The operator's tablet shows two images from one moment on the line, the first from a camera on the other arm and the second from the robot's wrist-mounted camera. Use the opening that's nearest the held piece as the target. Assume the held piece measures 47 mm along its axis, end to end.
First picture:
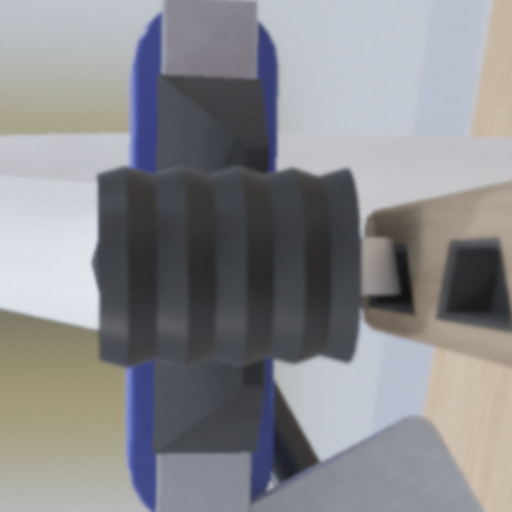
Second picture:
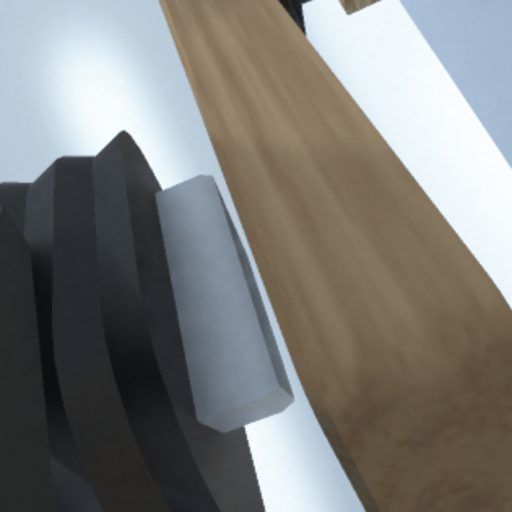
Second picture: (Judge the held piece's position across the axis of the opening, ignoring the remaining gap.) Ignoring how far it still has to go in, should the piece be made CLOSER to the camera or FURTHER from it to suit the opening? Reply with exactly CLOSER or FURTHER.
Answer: CLOSER
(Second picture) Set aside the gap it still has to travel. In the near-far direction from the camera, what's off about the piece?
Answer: It's too far from the camera.
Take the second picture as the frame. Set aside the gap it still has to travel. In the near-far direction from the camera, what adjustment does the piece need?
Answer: Move it nearer the camera.
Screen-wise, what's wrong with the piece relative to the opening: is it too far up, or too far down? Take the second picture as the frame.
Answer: It's too far down on the screen.
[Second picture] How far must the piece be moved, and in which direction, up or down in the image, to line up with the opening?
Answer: 2 mm up
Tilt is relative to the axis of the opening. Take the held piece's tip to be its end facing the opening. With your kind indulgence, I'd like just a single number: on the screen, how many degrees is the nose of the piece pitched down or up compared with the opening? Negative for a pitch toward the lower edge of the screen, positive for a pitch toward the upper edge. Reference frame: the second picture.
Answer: -2°
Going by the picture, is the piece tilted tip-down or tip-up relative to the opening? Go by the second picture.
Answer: tip-down
